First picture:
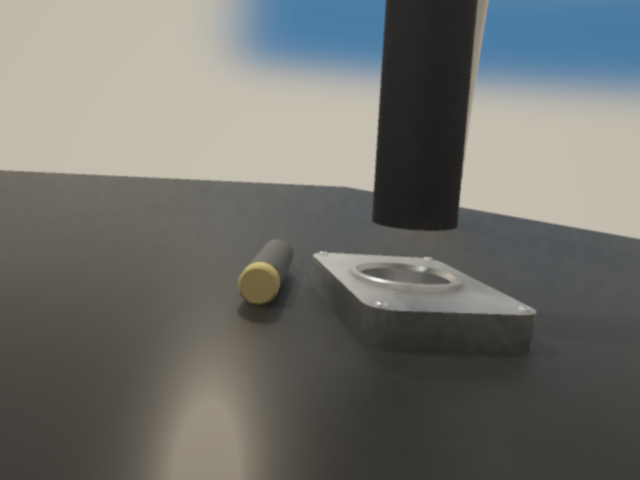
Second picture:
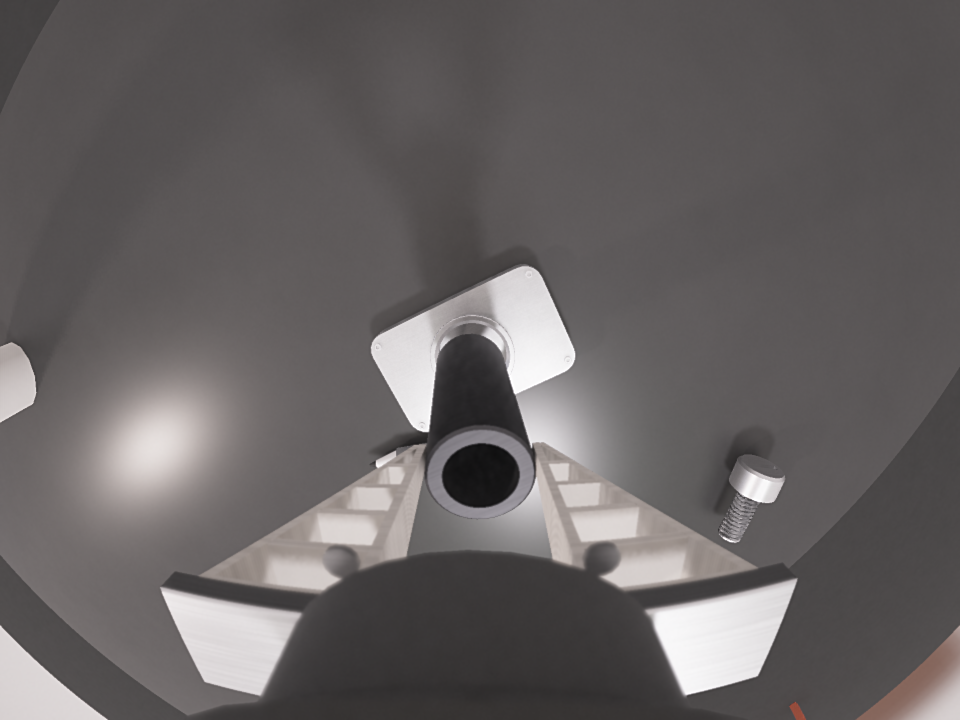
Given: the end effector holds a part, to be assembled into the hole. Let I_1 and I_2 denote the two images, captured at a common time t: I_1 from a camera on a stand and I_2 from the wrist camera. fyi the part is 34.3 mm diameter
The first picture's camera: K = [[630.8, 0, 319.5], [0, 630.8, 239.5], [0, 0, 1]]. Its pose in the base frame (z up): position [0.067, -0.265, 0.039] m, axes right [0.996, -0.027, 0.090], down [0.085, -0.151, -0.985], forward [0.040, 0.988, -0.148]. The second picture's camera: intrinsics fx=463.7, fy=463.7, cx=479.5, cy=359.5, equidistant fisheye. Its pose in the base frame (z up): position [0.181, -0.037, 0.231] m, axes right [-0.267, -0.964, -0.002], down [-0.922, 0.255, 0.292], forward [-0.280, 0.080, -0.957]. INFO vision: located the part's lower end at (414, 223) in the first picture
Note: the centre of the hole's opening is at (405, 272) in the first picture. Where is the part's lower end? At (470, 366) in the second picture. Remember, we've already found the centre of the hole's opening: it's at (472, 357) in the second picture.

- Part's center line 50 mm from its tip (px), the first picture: (423, 96)
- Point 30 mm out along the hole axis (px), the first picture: (413, 199)
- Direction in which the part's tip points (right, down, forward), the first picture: [-0.05, 0.98, 0.19]
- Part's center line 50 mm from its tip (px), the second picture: (474, 409)
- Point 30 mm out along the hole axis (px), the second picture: (471, 375)
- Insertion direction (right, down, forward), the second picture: [0.00, -0.29, 0.96]
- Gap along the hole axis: 20.6 mm
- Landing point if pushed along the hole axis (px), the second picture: (471, 355)
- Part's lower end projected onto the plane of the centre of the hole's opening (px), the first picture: (408, 272)

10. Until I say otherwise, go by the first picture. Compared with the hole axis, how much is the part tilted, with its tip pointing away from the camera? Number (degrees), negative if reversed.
2.9

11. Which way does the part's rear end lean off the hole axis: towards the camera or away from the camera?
Towards

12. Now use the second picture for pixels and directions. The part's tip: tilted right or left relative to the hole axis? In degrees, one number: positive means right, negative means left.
-3.2

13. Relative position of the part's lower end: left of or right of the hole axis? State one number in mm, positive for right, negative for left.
-0.7
